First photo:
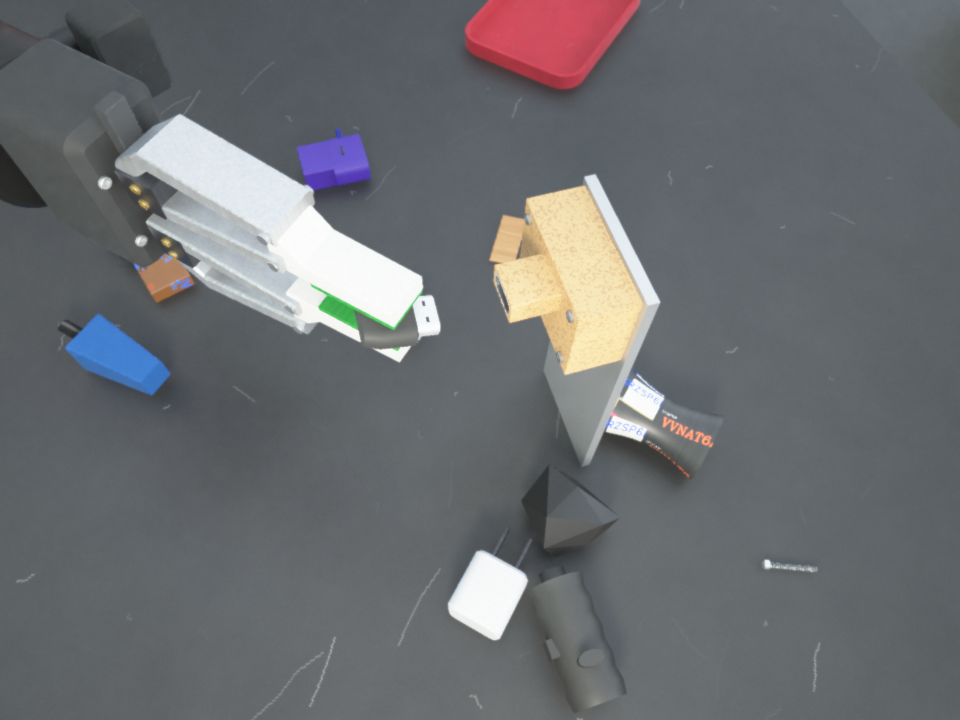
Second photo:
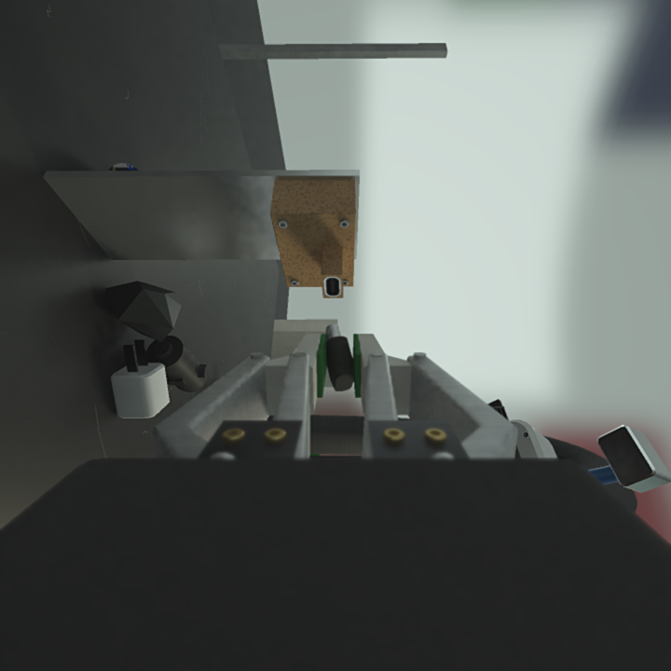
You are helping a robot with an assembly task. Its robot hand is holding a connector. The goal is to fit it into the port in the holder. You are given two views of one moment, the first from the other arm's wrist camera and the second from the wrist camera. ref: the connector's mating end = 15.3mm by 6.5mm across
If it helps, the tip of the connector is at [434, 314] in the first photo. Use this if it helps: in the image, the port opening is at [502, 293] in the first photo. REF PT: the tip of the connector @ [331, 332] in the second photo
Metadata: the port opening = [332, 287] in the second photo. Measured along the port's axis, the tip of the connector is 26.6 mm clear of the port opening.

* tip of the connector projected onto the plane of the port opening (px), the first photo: [503, 297]
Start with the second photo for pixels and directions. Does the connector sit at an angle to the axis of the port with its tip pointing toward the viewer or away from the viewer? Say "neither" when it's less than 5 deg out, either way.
neither
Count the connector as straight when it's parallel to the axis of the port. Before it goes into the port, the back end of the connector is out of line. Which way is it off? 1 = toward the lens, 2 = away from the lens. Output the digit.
1
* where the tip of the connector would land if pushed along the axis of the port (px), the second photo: [332, 289]
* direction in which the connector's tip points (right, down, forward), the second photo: [-0.22, -0.84, 0.49]
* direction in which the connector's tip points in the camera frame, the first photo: [0.93, -0.12, 0.34]
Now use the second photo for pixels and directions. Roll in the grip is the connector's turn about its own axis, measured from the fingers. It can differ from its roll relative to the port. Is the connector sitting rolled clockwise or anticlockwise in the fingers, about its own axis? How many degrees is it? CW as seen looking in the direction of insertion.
6 deg clockwise
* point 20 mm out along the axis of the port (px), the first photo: [450, 306]
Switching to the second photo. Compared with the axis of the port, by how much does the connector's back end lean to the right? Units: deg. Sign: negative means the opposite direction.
13
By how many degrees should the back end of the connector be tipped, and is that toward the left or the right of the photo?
13°, toward the left.
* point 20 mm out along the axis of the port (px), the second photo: [332, 319]
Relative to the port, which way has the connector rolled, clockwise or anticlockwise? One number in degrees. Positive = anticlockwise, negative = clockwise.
-6
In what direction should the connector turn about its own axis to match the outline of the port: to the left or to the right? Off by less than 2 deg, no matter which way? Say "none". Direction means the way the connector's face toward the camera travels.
left
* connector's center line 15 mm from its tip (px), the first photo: [395, 318]
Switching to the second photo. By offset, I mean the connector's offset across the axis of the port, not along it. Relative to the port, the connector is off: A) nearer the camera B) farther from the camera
B
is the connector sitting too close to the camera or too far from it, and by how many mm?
too far from the camera, 2 mm
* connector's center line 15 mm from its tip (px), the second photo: [338, 358]
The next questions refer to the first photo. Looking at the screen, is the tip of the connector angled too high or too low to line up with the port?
Too low
